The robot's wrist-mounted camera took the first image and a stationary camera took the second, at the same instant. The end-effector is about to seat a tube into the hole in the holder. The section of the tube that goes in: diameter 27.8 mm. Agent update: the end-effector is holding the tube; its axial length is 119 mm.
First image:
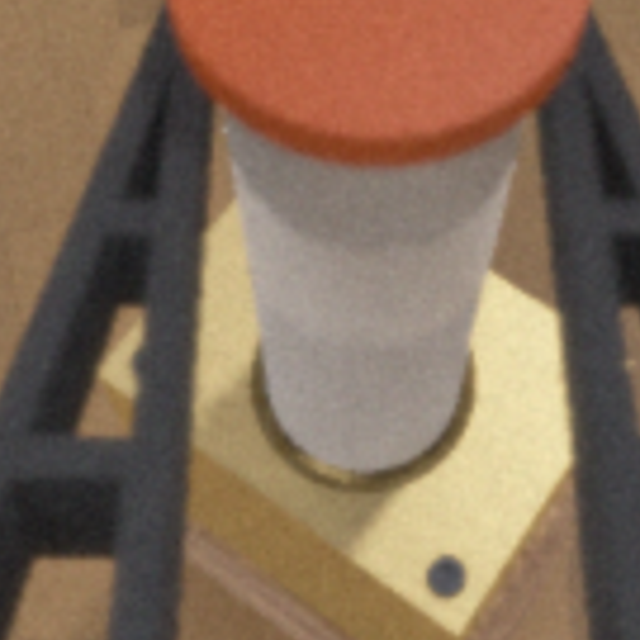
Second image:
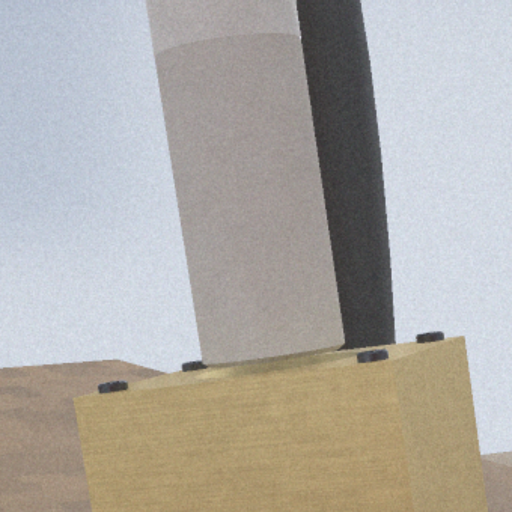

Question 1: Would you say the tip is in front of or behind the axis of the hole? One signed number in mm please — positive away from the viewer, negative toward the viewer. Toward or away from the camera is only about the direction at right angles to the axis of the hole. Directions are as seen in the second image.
0.0
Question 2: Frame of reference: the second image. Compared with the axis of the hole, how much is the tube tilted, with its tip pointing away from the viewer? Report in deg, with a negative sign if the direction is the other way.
-0.3
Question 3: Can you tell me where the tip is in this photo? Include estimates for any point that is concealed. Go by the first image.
[363, 375]
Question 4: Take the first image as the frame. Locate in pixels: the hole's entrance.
[363, 378]
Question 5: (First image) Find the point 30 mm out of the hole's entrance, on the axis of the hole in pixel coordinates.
[365, 311]
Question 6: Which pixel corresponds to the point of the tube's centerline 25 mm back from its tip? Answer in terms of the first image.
[365, 321]
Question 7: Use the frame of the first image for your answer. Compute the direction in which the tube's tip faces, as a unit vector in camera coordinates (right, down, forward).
[0.00, 0.46, 0.89]
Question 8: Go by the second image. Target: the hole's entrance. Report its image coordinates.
[275, 365]
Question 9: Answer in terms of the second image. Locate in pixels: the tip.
[274, 358]
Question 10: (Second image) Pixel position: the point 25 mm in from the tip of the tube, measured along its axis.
[255, 228]
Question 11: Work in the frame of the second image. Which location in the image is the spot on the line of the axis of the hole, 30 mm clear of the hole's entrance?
[252, 209]
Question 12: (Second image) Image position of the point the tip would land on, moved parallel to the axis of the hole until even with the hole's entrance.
[275, 365]
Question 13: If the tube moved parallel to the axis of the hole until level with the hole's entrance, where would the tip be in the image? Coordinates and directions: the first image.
[363, 378]
